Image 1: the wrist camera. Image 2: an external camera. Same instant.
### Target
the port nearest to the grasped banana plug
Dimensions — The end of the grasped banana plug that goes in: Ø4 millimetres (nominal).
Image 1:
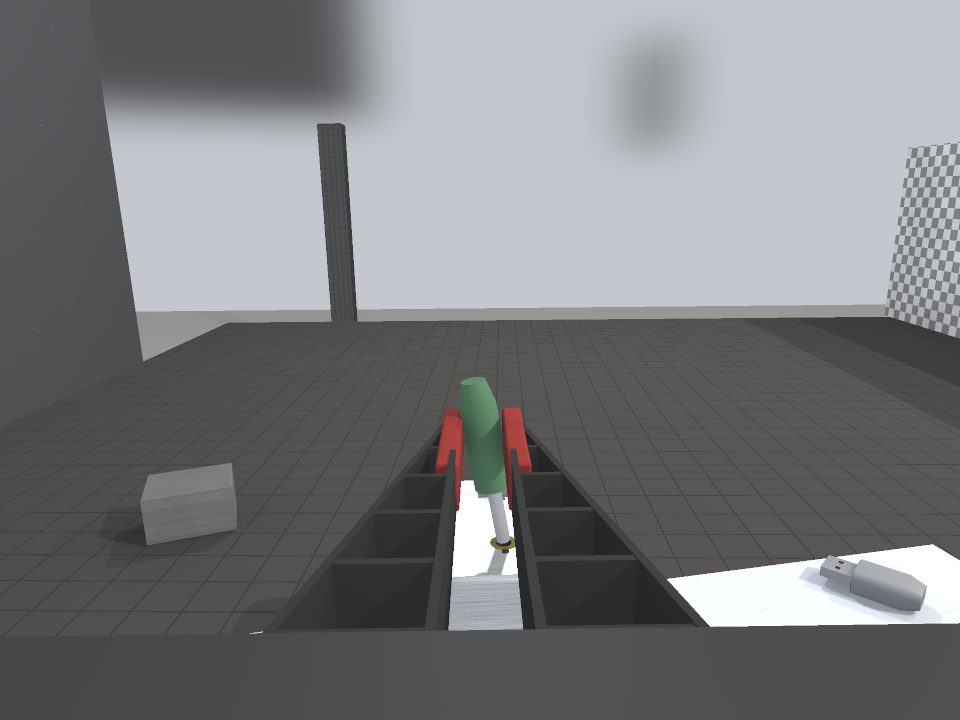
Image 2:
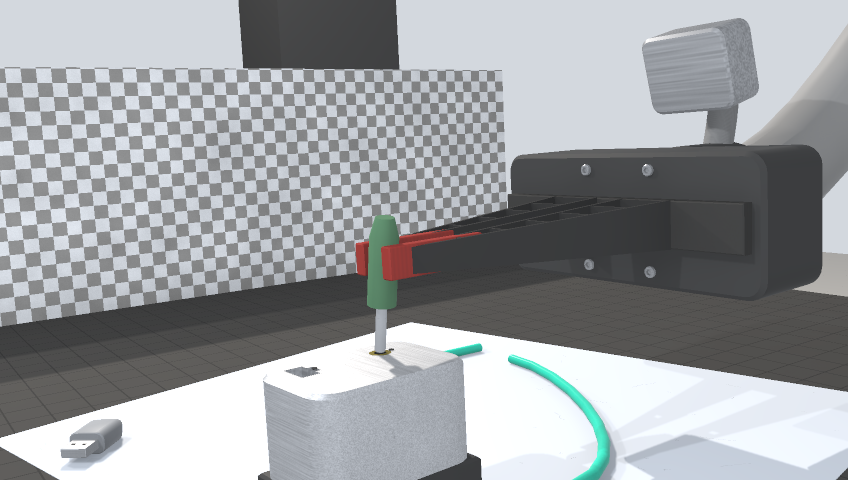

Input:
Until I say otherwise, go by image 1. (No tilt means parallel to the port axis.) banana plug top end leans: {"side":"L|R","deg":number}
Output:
{"side":"L","deg":9.5}
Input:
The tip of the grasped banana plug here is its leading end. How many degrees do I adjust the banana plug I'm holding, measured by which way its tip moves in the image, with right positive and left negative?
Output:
-9.5°
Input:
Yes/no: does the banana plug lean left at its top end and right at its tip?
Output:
yes
